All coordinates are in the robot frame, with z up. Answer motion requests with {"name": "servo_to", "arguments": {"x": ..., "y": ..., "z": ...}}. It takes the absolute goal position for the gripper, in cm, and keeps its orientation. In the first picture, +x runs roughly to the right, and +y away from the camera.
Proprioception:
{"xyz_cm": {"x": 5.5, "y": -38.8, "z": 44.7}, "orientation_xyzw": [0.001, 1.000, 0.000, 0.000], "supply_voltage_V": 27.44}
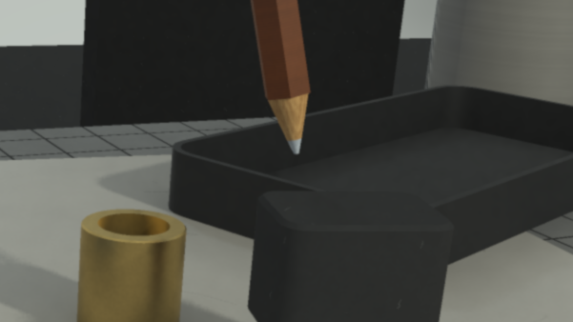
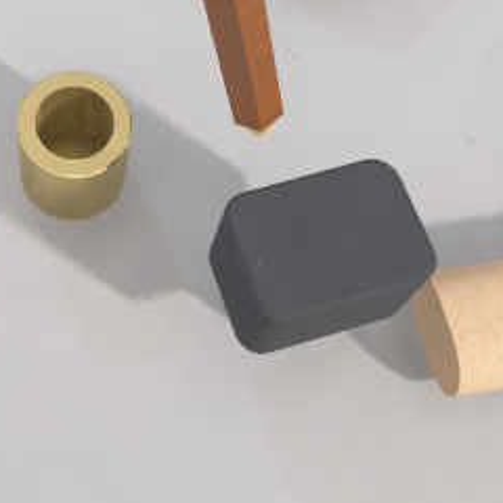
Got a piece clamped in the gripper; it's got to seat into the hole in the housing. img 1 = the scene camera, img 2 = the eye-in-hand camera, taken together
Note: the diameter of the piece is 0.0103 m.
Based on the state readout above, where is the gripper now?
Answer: {"x": 5.5, "y": -38.8, "z": 44.7}
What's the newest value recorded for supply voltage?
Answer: 27.44 V
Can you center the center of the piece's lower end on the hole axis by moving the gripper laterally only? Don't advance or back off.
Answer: {"name": "servo_to", "arguments": {"x": 2.0, "y": -37.5, "z": 44.7}}
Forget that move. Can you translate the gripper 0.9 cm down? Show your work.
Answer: Now at {"x": 5.5, "y": -38.8, "z": 44.7}
Move by {"x": 0.0, "y": 0.0, "z": -0.9}
x: 5.5 + 0.0 = 5.5
y: -38.8 + 0.0 = -38.8
z: 44.7 - 0.9 = 43.8
So: {"name": "servo_to", "arguments": {"x": 5.5, "y": -38.8, "z": 43.8}}
